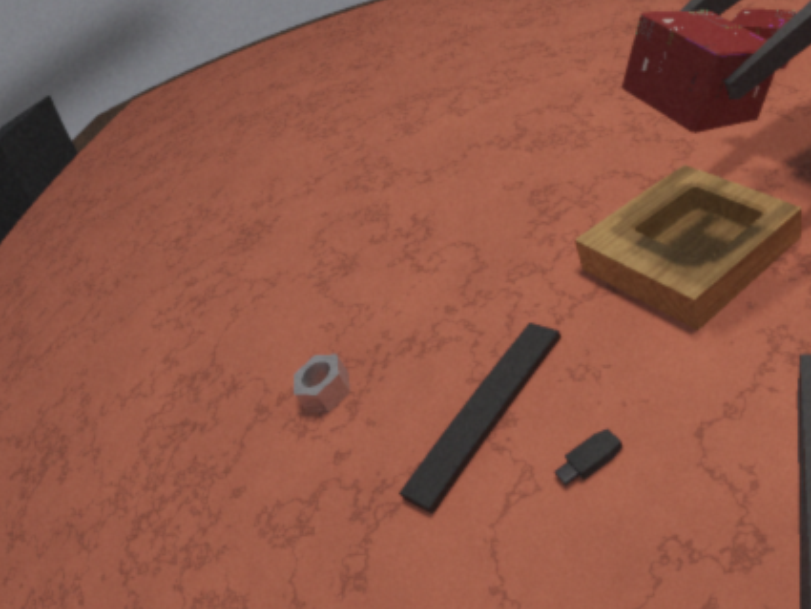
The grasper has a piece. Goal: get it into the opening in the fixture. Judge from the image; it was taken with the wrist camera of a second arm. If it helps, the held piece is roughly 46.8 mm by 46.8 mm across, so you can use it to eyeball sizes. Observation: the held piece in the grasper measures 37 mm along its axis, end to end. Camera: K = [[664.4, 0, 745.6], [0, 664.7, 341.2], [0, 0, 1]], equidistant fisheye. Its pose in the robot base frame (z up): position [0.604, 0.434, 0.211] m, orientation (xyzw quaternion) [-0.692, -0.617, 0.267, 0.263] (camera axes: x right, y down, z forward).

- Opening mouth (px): [698, 217]
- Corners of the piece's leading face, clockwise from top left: [620, 88], [688, 78], [757, 120], [693, 133]
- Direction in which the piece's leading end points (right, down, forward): [-0.31, 0.71, 0.63]
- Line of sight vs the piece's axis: 68°
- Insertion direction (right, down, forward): [0.04, 0.69, 0.72]
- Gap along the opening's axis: 0.0629 m
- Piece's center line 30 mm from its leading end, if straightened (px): [684, 42]
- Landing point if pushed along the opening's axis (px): [702, 216]
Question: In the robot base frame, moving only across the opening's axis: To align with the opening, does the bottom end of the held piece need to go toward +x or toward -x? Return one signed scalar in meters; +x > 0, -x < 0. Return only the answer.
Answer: 0.0011
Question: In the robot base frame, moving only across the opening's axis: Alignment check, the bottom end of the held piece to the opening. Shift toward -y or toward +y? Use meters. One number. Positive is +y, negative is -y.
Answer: -0.0018
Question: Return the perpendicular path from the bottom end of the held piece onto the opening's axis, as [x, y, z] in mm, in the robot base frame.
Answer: [1.1, -1.8, 0.0]
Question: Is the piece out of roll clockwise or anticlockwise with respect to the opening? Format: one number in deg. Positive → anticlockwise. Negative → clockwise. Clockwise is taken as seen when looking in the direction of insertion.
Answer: -2
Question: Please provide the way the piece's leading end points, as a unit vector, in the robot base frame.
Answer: [0.04, -0.36, -0.93]
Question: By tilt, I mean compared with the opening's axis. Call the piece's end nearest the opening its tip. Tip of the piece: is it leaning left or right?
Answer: Left.
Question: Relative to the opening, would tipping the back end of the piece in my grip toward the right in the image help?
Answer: No
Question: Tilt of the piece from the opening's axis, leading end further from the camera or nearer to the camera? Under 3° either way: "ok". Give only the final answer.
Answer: ok
